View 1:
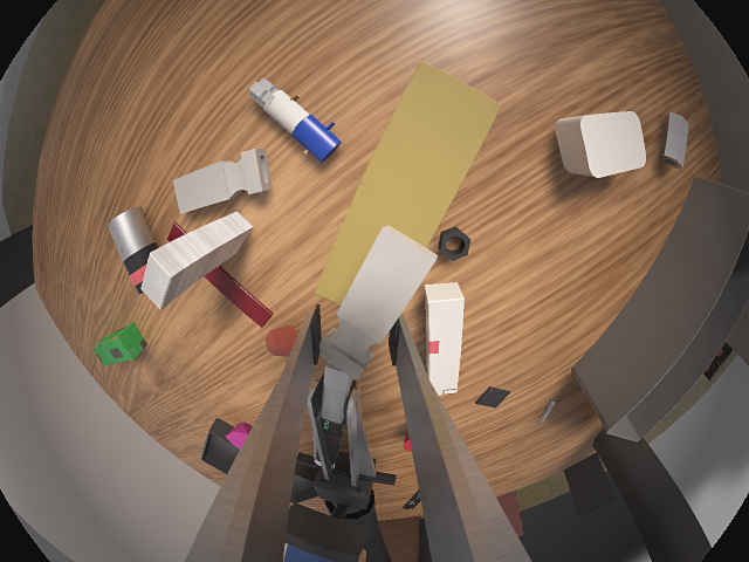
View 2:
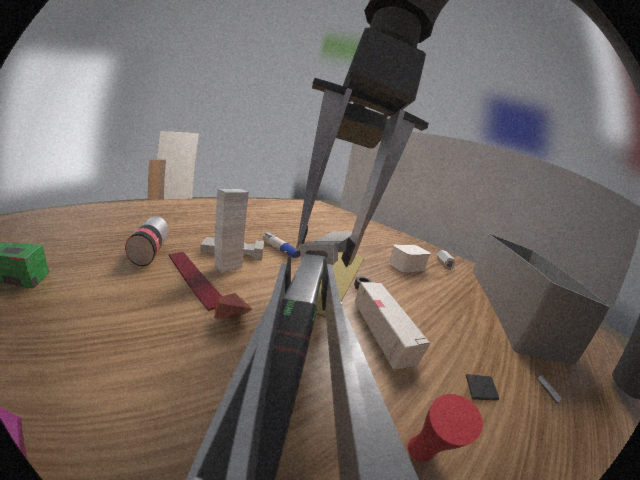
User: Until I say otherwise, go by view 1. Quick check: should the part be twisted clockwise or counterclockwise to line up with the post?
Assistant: counterclockwise
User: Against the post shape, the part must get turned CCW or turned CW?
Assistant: CCW
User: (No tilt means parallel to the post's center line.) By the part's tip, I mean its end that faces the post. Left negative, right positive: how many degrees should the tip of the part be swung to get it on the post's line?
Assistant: 16°
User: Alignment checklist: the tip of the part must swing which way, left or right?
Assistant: right
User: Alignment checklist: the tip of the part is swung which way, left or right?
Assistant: left
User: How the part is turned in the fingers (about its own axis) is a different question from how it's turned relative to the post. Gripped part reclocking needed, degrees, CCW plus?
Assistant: +24°
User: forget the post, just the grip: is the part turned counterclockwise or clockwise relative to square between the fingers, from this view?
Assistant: clockwise
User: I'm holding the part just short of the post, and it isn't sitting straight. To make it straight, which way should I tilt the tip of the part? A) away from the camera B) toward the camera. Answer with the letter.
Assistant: A
